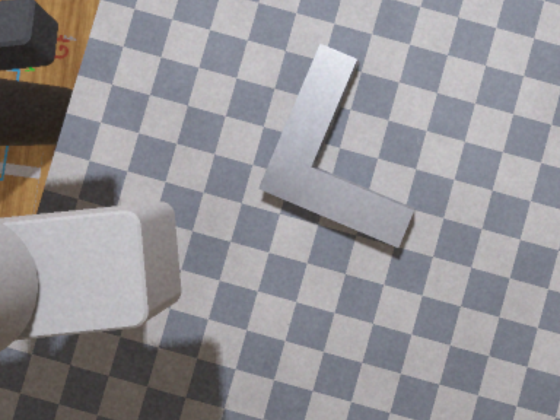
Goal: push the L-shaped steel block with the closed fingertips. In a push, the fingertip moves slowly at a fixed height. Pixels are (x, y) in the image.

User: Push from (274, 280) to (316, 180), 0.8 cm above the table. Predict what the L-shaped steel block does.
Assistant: It slides along with almost no turn.

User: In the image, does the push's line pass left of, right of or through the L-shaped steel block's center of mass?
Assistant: Through it

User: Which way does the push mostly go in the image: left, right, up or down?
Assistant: up
